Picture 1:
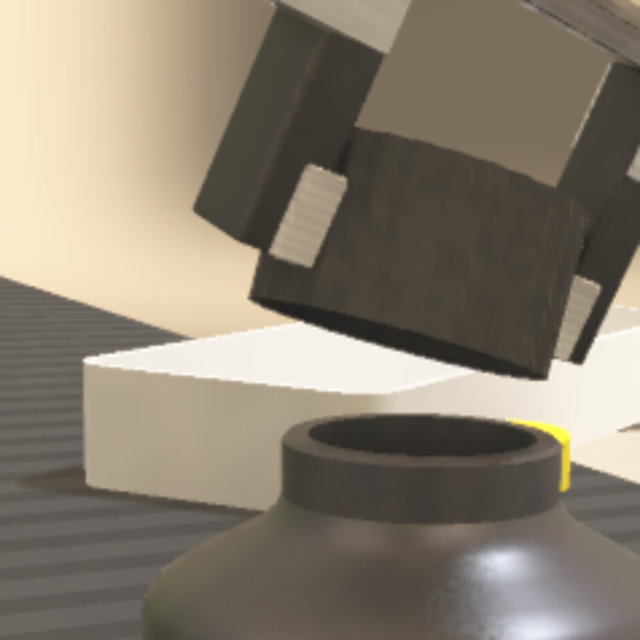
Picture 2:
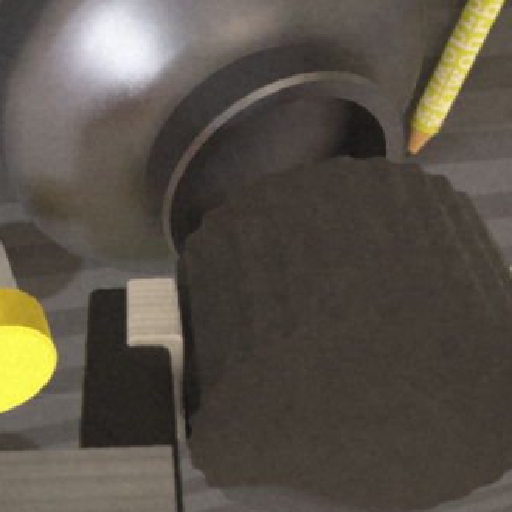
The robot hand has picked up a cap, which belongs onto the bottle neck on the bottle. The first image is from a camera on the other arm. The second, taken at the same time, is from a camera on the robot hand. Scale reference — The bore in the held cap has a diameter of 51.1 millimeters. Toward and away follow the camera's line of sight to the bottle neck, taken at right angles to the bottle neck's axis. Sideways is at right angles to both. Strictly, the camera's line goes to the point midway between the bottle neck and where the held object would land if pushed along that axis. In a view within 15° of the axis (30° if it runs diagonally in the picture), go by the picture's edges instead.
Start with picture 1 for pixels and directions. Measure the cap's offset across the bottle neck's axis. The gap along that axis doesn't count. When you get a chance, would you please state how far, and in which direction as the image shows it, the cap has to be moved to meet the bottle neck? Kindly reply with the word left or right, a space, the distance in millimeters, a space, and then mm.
right 4.6 mm

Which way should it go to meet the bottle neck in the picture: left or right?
Right

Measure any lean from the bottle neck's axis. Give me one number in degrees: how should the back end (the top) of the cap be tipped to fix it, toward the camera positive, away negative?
+12°

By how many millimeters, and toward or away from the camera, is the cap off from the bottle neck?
5.4 mm away from the camera.
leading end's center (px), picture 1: (399, 340)
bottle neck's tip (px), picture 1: (423, 435)
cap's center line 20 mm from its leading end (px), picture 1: (427, 233)
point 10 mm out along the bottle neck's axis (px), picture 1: (424, 379)
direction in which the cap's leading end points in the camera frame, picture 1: [-0.25, 0.97, 0.01]
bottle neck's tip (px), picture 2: (289, 190)
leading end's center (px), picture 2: (328, 275)
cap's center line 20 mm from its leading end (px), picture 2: (355, 370)
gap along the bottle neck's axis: 16.2 mm
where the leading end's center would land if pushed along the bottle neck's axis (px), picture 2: (286, 217)
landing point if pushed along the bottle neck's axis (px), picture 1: (398, 429)

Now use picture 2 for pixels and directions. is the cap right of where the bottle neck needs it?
no
